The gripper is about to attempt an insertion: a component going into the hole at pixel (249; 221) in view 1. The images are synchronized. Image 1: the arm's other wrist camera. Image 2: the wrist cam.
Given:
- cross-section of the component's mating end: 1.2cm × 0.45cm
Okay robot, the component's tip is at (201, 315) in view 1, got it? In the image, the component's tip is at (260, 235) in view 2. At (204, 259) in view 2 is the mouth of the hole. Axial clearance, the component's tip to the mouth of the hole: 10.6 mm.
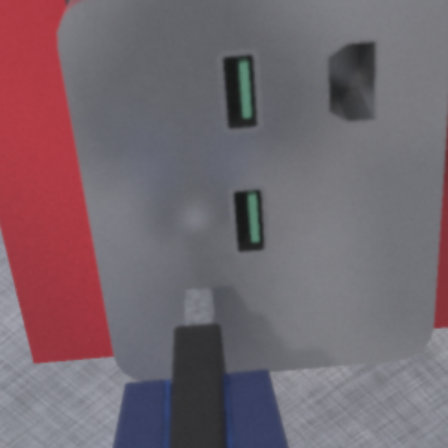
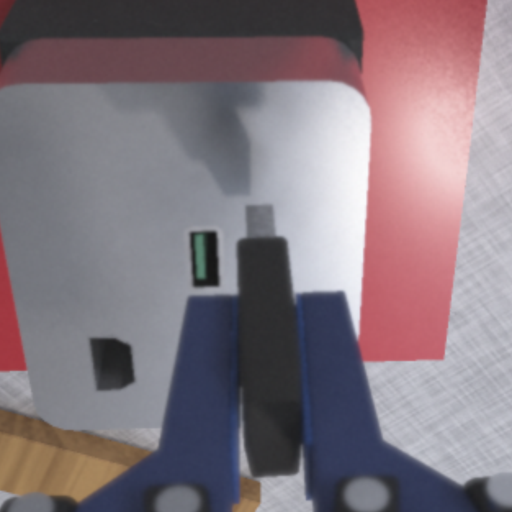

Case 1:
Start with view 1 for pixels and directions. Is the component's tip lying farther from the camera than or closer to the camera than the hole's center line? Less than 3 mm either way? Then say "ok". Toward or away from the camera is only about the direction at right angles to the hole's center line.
Farther
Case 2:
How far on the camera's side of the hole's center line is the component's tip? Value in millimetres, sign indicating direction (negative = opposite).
-12.4
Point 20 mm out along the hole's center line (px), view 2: (200, 333)
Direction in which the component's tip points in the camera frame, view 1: [-0.03, -0.57, 0.82]
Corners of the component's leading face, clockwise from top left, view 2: (245, 204), (273, 203), (274, 265), (247, 267)
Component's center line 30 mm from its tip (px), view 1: (201, 436)
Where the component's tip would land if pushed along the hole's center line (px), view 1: (200, 283)
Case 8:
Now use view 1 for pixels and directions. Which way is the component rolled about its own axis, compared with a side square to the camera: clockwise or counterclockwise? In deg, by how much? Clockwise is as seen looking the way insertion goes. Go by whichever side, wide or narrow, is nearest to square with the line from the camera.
Counterclockwise, 6°
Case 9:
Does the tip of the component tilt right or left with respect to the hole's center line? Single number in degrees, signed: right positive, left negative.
+1
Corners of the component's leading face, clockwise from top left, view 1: (185, 289), (211, 286), (217, 340), (193, 342)
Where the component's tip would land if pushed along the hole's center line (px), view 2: (259, 200)
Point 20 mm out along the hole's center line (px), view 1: (257, 279)
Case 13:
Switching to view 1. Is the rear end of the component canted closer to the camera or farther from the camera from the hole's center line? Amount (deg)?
Farther, 3°
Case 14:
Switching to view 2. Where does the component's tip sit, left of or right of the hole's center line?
Right
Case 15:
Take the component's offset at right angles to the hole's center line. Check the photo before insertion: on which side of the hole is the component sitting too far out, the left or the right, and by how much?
The right, 9.3 mm
